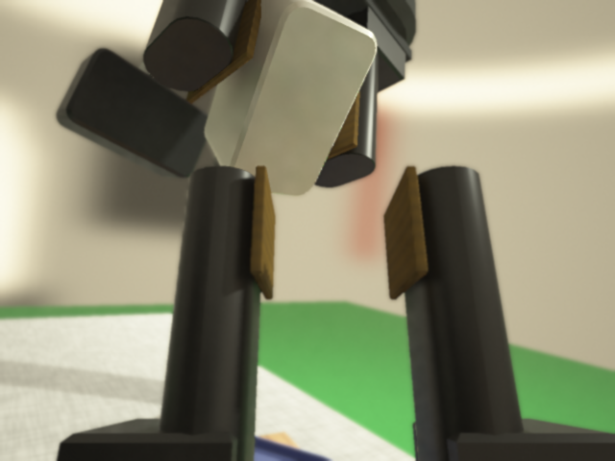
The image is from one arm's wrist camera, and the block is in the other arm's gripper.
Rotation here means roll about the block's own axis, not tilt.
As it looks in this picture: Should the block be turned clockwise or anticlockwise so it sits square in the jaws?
Clockwise
